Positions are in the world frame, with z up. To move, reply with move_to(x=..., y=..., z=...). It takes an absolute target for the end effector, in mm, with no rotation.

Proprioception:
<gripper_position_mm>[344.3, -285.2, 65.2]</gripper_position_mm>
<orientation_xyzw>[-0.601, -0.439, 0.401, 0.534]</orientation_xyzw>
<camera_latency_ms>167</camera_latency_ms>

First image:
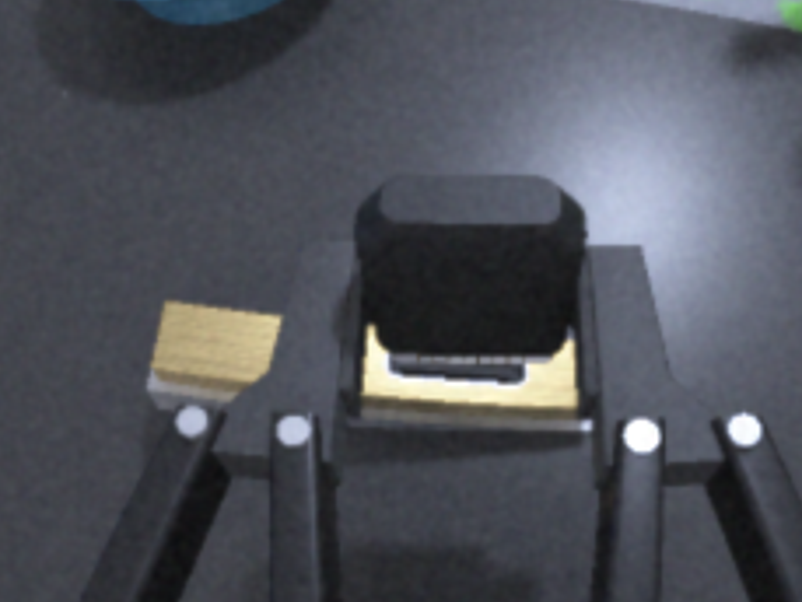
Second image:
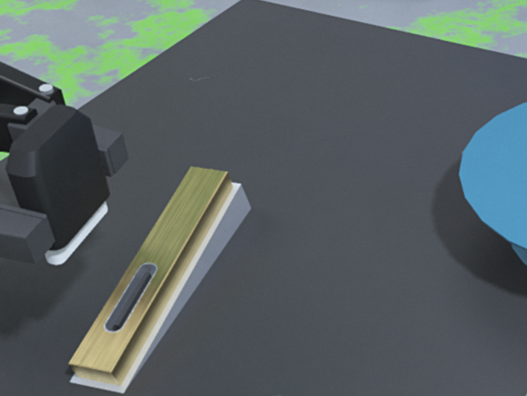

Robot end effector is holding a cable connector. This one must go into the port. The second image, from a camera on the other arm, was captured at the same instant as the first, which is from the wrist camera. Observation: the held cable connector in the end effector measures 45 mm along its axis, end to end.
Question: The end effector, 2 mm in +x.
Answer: move_to(x=346.3, y=-285.2, z=65.2)
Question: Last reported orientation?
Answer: [-0.601, -0.439, 0.401, 0.534]
